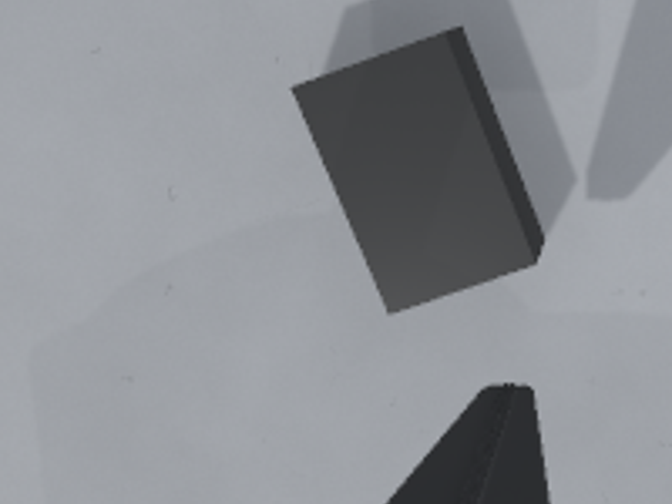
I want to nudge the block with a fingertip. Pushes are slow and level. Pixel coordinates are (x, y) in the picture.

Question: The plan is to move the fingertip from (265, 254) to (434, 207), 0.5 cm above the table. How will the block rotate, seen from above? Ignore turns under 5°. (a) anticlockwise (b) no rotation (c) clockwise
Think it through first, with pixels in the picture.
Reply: In the picture, it goes mostly right.
The center of mass is at (426, 168). Projected to the push's height, it's at (429, 165).
The push's line passes below the center of mass.
Pushing right, below the center of mass, turns it counterclockwise.
Answer: a
